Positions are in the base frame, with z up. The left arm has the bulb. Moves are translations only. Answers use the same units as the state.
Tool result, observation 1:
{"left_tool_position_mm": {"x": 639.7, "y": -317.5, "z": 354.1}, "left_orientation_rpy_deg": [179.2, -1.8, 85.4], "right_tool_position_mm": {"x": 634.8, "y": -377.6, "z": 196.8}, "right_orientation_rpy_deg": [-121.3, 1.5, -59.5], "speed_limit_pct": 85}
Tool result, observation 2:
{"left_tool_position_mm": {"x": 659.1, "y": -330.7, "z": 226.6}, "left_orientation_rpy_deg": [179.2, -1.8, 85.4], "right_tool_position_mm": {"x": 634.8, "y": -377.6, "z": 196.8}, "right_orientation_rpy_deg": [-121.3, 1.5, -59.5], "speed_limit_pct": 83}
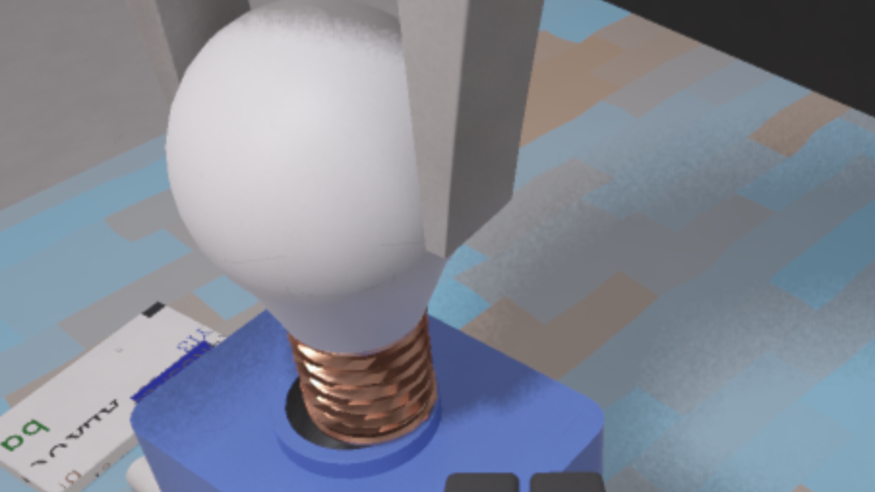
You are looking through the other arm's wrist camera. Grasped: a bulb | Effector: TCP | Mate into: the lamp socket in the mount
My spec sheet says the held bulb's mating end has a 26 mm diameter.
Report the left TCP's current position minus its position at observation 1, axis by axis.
{"x": 19.4, "y": -13.2, "z": -127.5}
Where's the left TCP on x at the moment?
659.1 mm
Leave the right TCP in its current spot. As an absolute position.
{"x": 634.8, "y": -377.6, "z": 196.8}
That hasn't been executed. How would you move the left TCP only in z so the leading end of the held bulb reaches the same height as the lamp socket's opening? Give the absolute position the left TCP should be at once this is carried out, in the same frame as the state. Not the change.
{"x": 659.1, "y": -330.7, "z": 226.1}
